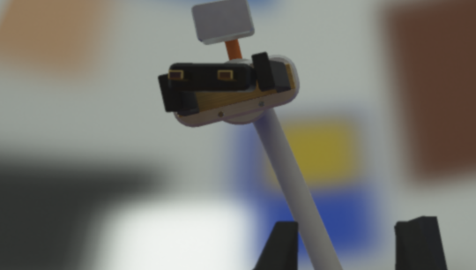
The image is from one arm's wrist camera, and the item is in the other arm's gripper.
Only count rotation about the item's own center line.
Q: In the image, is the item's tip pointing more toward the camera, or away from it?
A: Toward
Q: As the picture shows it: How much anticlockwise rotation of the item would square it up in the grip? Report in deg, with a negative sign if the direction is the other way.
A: 14.2
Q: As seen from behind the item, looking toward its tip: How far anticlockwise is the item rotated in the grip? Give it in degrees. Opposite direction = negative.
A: 14.2
